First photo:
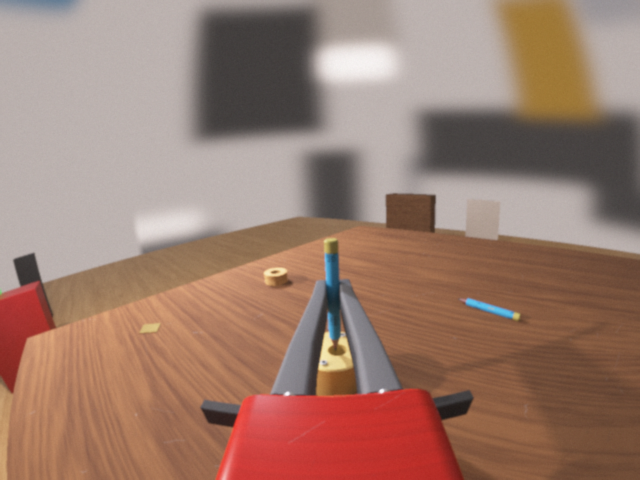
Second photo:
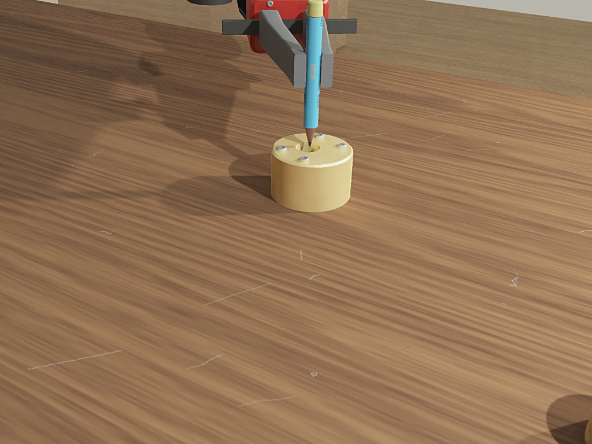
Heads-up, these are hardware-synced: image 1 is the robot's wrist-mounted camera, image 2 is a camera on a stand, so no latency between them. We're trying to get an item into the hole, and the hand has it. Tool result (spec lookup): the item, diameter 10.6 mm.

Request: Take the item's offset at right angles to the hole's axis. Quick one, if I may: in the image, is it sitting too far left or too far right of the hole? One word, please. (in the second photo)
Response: right
